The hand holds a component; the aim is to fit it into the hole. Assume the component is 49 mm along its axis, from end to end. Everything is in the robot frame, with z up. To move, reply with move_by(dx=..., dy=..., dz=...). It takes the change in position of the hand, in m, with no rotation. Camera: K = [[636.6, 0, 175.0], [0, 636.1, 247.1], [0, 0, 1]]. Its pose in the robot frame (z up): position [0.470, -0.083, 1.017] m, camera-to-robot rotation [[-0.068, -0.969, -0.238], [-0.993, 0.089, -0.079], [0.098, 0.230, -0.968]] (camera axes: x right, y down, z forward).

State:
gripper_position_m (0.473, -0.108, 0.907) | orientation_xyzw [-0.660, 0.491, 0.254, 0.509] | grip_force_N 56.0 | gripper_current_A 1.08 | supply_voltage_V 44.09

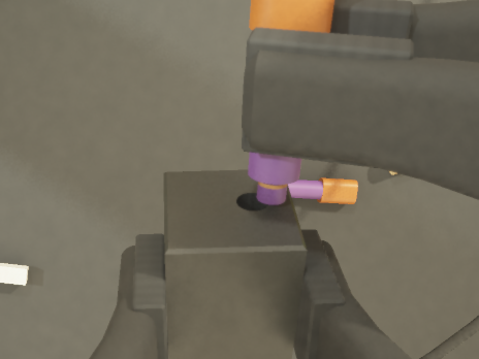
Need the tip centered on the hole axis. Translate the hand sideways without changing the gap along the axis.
move_by(dx=0.001, dy=0.003, dz=-0.001)

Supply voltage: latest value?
44.09 V
